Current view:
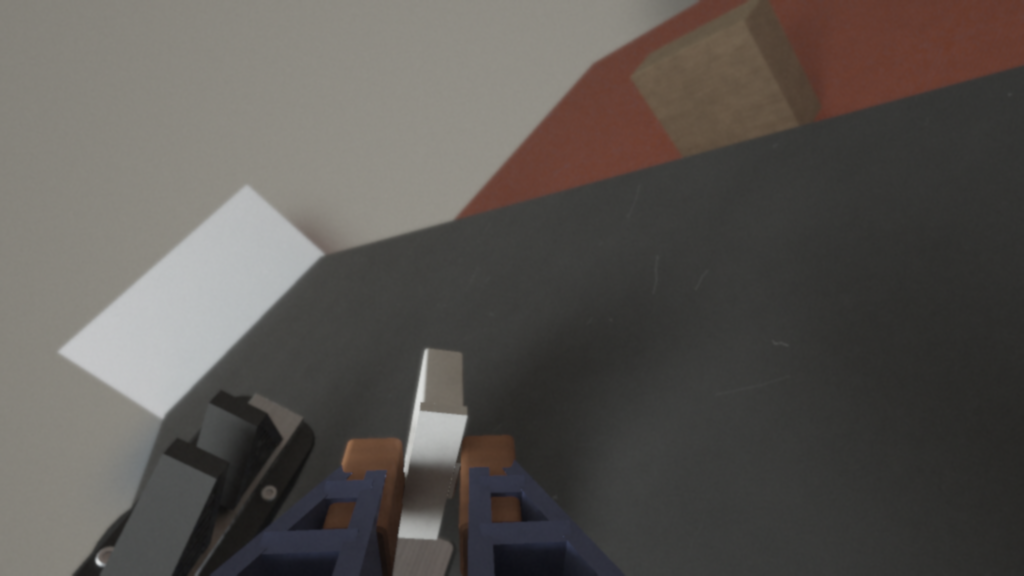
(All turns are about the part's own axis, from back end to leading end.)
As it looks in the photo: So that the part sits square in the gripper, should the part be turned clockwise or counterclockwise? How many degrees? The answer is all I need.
counterclockwise, 11 deg

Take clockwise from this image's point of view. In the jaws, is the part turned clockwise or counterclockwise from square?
clockwise
